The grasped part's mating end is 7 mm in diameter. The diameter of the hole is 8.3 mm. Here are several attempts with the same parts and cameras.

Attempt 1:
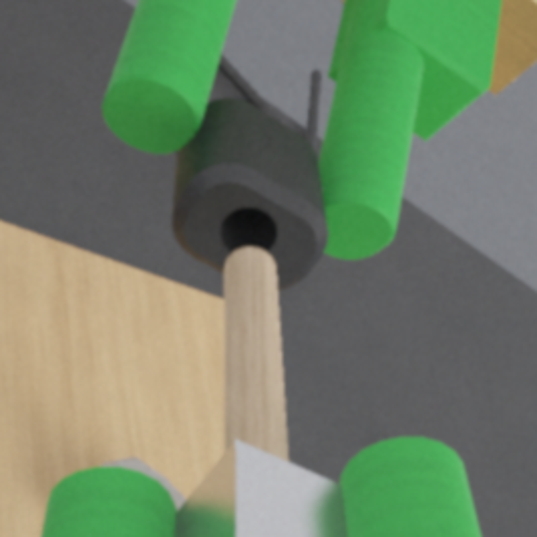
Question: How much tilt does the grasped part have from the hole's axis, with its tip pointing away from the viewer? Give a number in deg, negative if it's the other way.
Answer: 0
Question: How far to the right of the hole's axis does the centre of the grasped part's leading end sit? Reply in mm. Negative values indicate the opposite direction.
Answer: 0.0
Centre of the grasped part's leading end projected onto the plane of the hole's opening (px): (249,232)
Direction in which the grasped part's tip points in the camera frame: [-0.08, -0.70, 0.71]

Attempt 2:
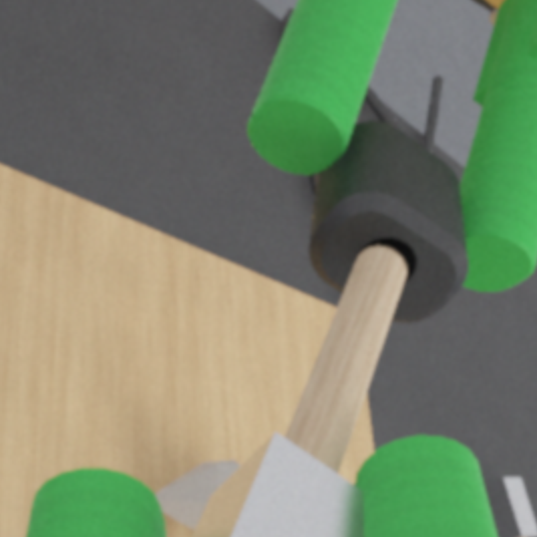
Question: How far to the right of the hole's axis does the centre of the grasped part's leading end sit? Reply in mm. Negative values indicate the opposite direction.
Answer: -0.9
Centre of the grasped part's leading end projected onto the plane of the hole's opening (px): (380,254)
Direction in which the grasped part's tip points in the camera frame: [0.24, -0.69, 0.69]

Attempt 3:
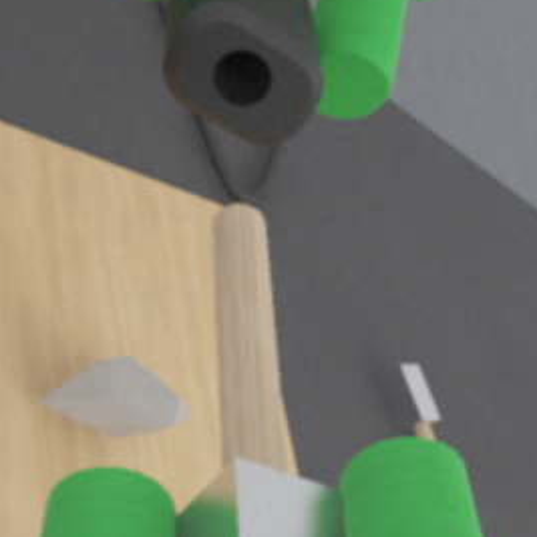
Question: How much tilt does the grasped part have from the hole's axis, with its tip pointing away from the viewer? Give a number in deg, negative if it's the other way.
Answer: -6
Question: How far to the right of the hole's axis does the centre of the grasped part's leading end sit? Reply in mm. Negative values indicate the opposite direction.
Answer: -1.5
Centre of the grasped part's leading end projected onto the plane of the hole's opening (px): (234,133)
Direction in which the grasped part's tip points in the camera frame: [-0.10, -0.81, 0.57]

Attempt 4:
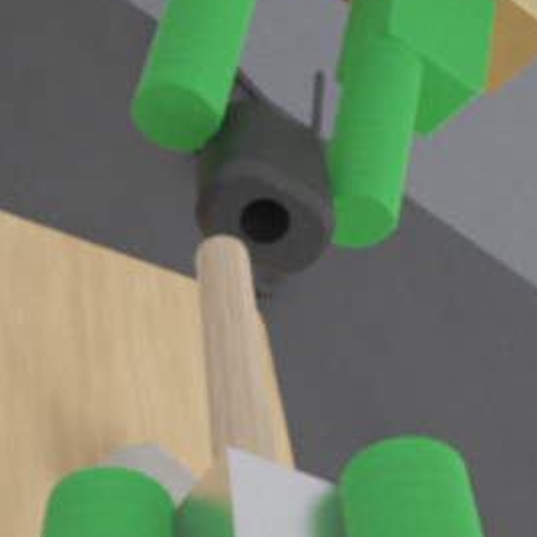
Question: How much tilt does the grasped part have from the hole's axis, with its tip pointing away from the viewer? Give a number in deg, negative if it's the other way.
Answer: -3
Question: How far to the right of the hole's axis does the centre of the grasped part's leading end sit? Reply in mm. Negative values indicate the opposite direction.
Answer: -6.4
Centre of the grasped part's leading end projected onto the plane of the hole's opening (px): (222,170)
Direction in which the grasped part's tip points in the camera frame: [-0.14, -0.73, 0.67]
